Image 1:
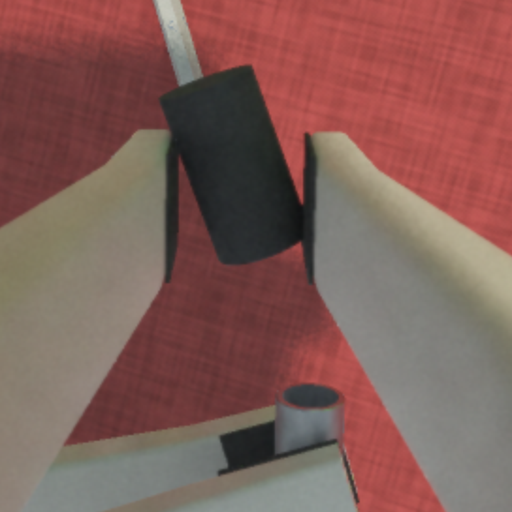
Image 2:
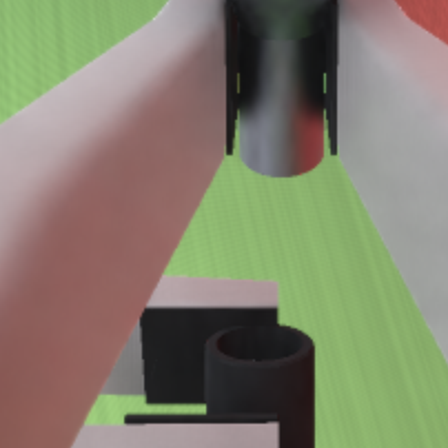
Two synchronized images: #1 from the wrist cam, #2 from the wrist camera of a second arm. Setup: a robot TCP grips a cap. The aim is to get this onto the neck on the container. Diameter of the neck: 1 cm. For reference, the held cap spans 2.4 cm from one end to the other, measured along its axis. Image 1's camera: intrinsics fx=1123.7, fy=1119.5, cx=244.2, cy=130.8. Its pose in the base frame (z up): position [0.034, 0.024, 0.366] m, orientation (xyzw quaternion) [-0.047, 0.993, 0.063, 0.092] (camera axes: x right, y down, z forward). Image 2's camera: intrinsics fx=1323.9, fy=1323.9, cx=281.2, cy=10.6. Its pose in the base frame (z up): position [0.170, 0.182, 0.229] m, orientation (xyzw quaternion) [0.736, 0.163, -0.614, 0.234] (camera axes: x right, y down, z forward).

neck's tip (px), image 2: (281, 153)
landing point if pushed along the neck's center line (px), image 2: (257, 189)
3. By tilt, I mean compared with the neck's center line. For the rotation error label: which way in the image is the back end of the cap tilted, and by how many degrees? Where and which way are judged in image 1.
Left, 20.5°
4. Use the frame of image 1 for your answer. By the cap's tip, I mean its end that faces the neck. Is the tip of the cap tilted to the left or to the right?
The tip is tilted to the right.
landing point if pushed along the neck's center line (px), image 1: (261, 403)
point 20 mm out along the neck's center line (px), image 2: (281, 283)
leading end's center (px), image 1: (264, 245)
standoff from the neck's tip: 23 mm
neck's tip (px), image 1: (310, 396)
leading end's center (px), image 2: (259, 343)
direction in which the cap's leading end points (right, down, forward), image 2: [-0.01, -0.99, -0.15]
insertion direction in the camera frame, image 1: [-0.02, 0.98, 0.18]
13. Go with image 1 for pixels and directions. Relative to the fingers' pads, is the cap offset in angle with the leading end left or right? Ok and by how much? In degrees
20.5° right
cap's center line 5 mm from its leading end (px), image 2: (259, 381)
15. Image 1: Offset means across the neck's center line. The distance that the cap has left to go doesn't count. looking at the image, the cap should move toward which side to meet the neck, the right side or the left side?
the right side
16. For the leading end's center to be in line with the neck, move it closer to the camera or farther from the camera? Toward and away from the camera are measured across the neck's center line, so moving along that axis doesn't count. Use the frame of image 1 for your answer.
farther
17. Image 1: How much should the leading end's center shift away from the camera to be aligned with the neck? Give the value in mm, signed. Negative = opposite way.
3
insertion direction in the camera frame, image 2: [0.00, -0.87, -0.49]
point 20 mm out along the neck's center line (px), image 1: (314, 263)
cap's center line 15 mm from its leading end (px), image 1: (228, 145)
